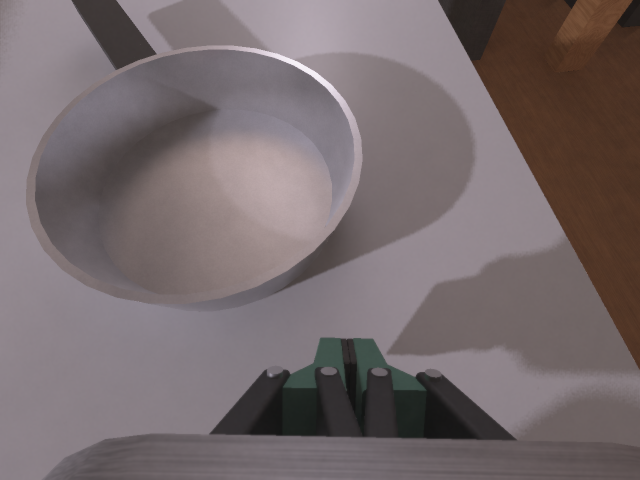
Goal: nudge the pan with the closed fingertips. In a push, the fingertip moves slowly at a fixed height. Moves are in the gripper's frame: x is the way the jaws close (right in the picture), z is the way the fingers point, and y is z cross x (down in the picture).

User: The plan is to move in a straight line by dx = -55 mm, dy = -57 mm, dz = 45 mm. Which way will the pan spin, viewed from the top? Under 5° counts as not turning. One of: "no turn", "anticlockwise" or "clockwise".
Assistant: no turn

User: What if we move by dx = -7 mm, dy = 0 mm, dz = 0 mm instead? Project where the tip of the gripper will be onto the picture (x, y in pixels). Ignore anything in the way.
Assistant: (327, 365)

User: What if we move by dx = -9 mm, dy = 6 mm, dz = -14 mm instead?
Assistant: (319, 402)

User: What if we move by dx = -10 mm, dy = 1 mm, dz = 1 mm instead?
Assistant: (317, 367)

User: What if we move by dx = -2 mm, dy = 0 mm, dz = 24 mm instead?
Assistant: (337, 336)
